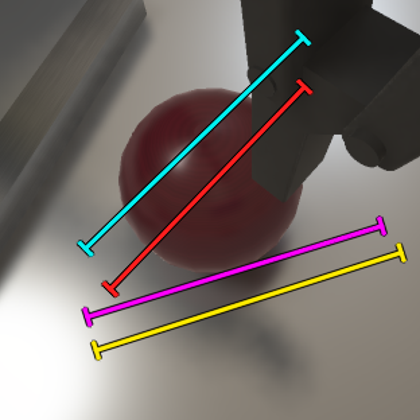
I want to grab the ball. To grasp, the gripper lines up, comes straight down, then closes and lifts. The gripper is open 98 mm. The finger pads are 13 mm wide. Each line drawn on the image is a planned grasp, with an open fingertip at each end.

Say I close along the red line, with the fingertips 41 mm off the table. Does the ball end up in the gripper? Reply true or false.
true
